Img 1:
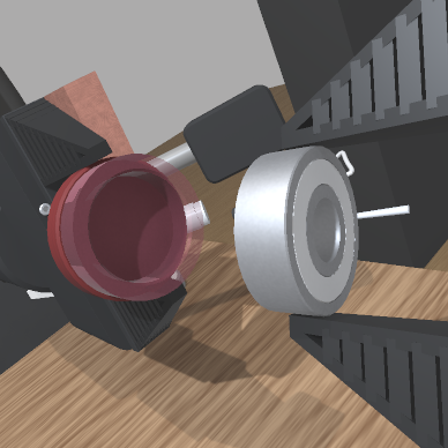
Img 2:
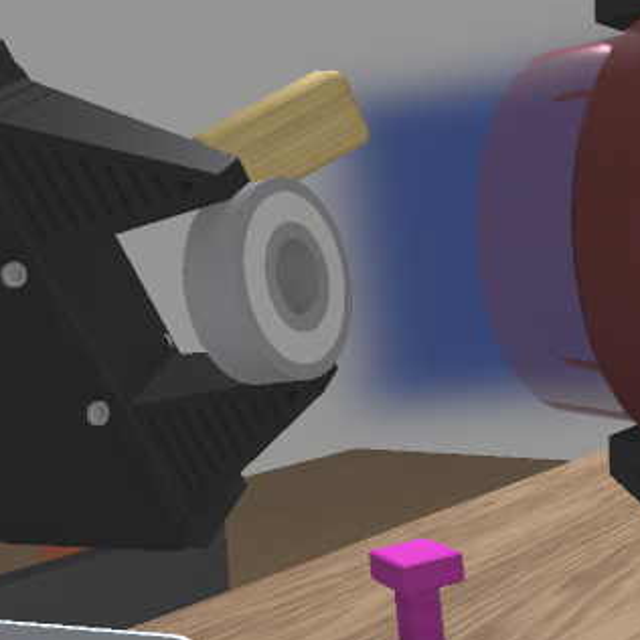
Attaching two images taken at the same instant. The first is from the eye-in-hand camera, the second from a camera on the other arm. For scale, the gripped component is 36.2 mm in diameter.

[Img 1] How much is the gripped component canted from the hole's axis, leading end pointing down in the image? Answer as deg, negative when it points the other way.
-1
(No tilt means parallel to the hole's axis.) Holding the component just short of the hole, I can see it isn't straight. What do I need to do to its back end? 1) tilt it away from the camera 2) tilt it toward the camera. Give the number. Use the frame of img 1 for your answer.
2
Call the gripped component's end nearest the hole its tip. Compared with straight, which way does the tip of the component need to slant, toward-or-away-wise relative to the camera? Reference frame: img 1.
Away from the camera
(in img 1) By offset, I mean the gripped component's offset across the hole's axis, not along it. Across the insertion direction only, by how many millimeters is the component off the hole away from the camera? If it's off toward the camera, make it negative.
+7.8 mm
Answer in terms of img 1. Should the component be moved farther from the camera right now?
No
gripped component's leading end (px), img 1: (278, 231)
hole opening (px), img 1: (143, 226)
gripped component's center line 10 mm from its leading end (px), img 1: (321, 230)
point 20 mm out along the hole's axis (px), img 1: (175, 223)
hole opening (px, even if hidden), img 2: (583, 229)
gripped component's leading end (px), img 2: (298, 276)
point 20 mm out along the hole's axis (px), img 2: (461, 232)
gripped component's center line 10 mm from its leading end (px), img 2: (254, 284)
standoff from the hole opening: 52.0 mm
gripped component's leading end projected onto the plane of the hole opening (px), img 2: (564, 283)
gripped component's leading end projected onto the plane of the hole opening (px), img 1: (164, 236)
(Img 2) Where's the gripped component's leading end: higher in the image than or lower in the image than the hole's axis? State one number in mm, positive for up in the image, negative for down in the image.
-7.1
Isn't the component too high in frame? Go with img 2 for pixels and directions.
No
